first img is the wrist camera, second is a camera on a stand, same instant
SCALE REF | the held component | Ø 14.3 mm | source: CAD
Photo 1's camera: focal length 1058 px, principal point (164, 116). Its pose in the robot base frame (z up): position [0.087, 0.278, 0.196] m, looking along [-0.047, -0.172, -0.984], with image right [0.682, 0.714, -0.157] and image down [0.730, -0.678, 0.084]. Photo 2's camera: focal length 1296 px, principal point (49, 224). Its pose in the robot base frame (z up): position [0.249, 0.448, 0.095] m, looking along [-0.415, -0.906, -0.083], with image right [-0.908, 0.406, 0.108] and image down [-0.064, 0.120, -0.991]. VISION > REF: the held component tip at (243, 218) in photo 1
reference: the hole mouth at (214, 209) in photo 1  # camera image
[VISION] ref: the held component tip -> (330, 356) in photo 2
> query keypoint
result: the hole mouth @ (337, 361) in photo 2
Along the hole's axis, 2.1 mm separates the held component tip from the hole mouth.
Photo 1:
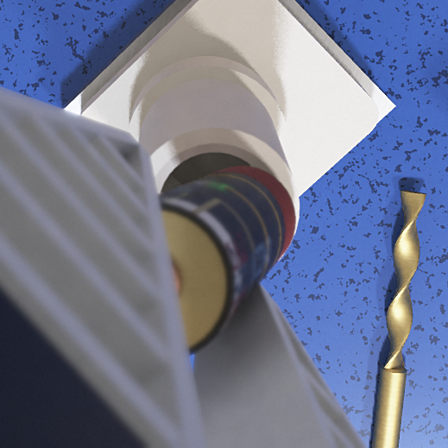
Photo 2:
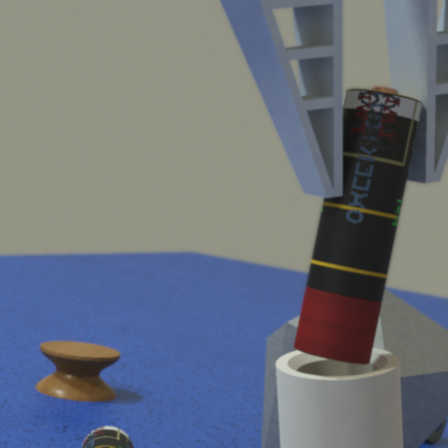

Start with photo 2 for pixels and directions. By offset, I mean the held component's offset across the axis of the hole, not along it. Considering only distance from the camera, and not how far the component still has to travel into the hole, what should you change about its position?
Move it farther from the camera
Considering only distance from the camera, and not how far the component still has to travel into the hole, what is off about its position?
It is too close to the camera
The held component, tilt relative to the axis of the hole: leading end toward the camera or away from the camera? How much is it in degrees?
Toward, 11 deg
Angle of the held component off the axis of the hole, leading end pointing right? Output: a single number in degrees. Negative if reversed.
-14
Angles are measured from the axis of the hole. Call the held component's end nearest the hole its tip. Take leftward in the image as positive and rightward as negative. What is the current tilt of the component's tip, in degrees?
14°
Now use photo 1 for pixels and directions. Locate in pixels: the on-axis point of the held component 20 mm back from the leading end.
(216, 238)
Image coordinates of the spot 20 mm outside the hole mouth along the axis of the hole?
(220, 264)
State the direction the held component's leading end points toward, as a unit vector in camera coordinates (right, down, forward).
[0.23, -0.02, 0.97]
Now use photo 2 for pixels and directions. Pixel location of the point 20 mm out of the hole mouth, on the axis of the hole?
(332, 259)
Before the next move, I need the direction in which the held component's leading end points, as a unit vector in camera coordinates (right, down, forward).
[-0.19, 0.98, 0.03]
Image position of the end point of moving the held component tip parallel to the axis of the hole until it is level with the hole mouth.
(331, 367)
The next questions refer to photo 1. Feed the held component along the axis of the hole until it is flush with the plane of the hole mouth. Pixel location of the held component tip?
(242, 213)
